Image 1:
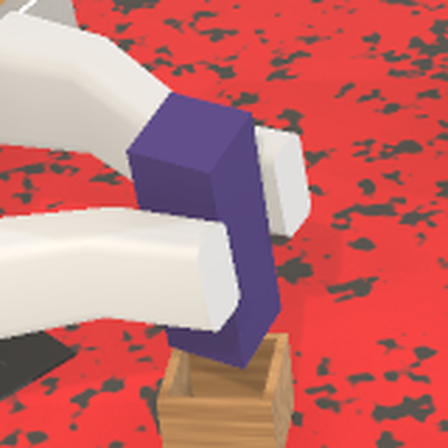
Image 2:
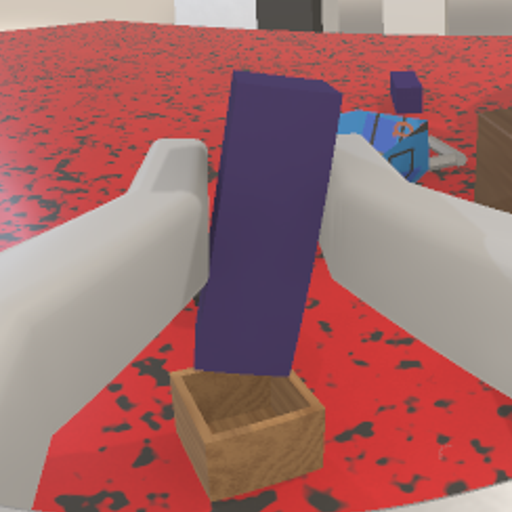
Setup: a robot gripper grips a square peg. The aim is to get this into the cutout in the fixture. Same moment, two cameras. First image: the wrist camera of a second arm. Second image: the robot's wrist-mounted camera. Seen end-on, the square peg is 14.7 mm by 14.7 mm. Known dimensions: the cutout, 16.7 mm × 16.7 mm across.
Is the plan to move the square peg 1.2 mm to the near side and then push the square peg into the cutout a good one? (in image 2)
Not yet. Swing the square peg's back end 10° left and 4° to the near side, pivoting on its tip. Twist it 18° counterclockwise, as seen from its back end. Then make that move, and guide it straight in.
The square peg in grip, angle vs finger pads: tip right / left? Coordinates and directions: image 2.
Left
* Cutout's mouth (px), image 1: x=223, y=367
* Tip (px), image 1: x=225, y=327
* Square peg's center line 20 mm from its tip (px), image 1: x=211, y=248
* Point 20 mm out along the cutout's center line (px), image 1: x=212, y=275
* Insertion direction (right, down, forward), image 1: [0.04, 0.83, 0.55]
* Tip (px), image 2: x=239, y=349
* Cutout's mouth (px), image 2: x=243, y=392
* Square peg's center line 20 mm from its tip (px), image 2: x=258, y=246
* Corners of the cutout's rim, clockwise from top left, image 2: x=181, y=375, x=269, y=354, x=311, y=406, x=212, y=434
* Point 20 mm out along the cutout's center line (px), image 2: x=239, y=300
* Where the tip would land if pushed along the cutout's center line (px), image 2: x=241, y=387
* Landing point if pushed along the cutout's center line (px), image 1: x=230, y=367
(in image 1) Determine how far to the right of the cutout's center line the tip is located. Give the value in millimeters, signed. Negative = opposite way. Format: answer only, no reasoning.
+1.2
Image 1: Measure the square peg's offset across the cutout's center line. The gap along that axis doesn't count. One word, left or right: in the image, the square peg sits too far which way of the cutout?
right
